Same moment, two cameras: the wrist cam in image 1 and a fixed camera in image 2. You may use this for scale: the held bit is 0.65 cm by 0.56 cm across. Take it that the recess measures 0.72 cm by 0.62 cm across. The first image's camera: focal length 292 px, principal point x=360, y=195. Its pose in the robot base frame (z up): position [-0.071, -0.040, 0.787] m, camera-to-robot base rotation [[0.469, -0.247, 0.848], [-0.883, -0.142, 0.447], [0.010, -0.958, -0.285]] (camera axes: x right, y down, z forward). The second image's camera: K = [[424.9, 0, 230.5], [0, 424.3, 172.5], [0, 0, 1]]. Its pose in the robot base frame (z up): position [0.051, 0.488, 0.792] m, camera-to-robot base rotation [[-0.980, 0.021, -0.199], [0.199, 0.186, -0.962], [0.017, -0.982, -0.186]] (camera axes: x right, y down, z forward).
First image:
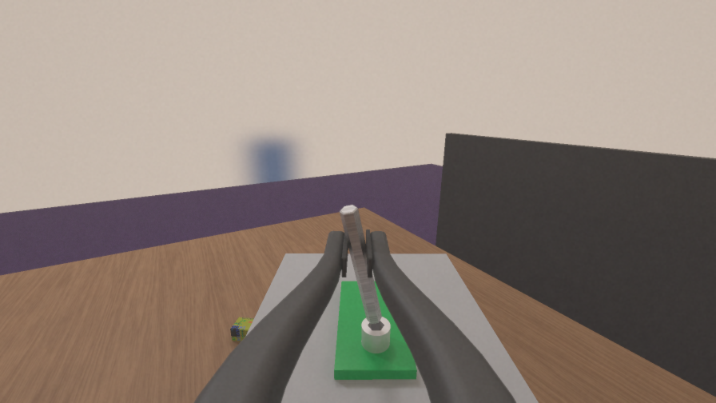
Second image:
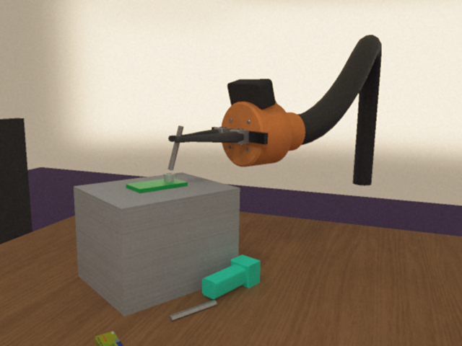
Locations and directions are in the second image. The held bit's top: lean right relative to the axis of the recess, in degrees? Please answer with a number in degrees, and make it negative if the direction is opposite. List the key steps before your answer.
Bottom at x=170, y=169
50 mm back along its center line: x=180, y=128
If it were straight, that would be at x=170, y=126
The difference has a component of 10.6 px right
At about 0.89 px/mm, that's 10.6 / 0.89 = 11.9 mm
Its top leans asin(11.9 / 50) = 14° that way, so its bottom points left
So: 14

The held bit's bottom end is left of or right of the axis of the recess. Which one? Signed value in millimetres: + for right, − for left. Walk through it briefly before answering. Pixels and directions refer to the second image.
Bottom at x=170, y=169, recess at x=169, y=173
Gap along the axis ≈ 4.5 mm
Pushed straight in, it lands at x=170, y=173
Its miss has a component of 1.5 px right
Scale that way ≈ 0.88 px/mm
Offset = 1.5 / 0.88 = 1.7 mm
So: 1.7

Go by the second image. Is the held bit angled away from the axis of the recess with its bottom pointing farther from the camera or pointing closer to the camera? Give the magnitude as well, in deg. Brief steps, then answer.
If it were straight, the held bit would be seen about 80° from end-on
It's seen about 75° from end-on
Its top leans 80 - 75 = 5° closer to the camera, so its bottom points farther from the camera
So: 5 degrees farther
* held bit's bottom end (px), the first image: x=374, y=318
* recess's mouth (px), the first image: x=376, y=325
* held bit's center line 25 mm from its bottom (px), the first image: x=363, y=272
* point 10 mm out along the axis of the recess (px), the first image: x=376, y=305
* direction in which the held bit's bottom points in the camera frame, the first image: [0.19, 0.88, 0.43]
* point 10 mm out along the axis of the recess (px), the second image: x=168, y=165
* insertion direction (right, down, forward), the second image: [-0.02, 0.98, 0.19]
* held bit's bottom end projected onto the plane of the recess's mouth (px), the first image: x=374, y=327

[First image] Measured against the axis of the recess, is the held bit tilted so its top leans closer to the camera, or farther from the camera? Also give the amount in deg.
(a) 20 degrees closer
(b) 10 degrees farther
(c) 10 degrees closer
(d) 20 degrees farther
c

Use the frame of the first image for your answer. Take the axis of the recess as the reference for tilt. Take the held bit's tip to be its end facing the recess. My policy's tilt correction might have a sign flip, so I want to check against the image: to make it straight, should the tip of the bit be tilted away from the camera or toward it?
The tip should be tilted toward the camera.
